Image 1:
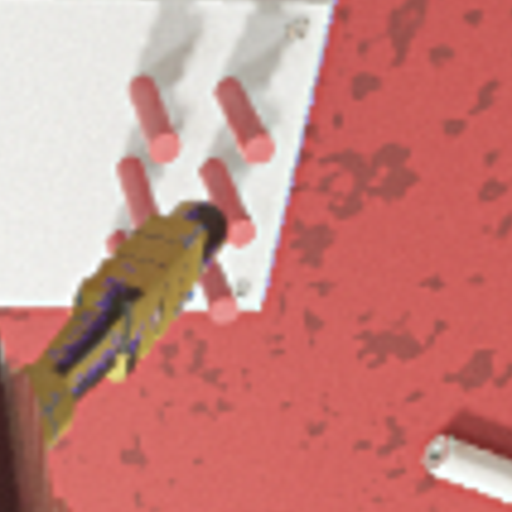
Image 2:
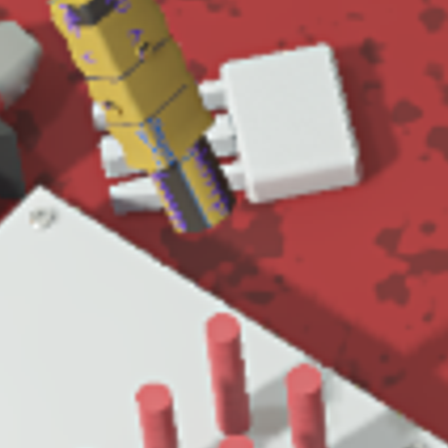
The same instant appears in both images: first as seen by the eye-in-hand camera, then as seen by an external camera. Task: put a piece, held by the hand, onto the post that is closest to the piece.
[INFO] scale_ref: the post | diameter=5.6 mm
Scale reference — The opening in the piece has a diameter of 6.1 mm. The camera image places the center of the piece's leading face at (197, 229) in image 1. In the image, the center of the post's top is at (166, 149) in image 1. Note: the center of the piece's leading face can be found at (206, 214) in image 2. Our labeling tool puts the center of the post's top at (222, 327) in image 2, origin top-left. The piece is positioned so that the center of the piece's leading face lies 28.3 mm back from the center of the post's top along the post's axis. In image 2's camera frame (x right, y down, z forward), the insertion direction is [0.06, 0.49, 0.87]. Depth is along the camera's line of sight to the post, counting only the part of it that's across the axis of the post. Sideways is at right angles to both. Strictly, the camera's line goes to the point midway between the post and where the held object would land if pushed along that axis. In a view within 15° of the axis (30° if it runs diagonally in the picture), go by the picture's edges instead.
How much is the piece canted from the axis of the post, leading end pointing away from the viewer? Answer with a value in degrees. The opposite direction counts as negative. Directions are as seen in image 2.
-26
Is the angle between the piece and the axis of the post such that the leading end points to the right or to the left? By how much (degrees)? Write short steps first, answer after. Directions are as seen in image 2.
Leading end at (206, 214)
30 mm back along its center line: (122, 44)
If it were straight, that would be at (190, 84)
The difference has a component of 62.3 px to the left
At about 6.93 px/mm, that's 62.3 / 6.93 = 9.0 mm
Its tail end leans asin(9.0 / 30) = 17° that way, so its leading end points to the right
So: Right, 17 degrees
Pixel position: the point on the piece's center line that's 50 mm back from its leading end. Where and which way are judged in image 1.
(72, 364)
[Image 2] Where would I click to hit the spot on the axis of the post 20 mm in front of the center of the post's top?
(212, 248)
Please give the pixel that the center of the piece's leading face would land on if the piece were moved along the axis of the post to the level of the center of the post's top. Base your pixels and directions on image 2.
(220, 326)
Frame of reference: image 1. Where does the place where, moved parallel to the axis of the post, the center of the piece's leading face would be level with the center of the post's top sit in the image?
(164, 149)
